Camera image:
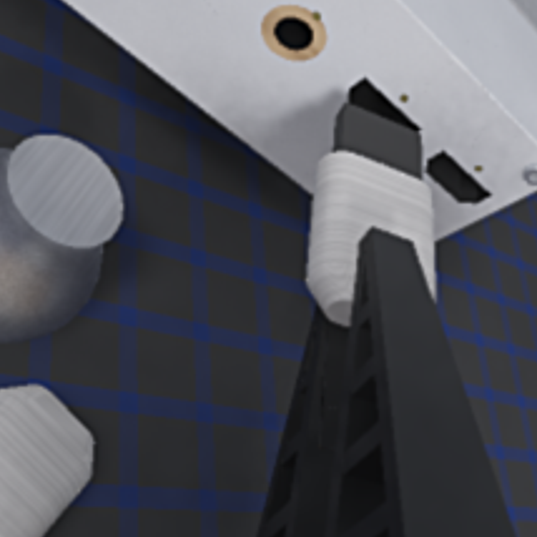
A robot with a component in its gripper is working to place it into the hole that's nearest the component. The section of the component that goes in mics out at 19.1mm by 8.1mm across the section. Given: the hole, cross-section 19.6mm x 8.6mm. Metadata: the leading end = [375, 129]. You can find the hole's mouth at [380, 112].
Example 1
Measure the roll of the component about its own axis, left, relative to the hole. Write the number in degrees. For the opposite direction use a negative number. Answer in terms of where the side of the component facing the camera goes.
19.1
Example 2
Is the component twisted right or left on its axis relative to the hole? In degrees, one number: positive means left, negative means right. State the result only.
19.1
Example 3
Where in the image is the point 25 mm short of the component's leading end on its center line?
[373, 212]
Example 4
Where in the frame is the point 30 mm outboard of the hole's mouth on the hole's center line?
[366, 209]
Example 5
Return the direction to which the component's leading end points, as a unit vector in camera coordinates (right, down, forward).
[0.02, -0.79, 0.61]
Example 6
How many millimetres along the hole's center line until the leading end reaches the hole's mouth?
7.3 mm
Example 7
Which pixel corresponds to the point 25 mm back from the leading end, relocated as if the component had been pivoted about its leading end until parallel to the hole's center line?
[362, 212]
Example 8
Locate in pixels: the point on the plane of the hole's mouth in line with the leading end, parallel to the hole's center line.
[378, 108]
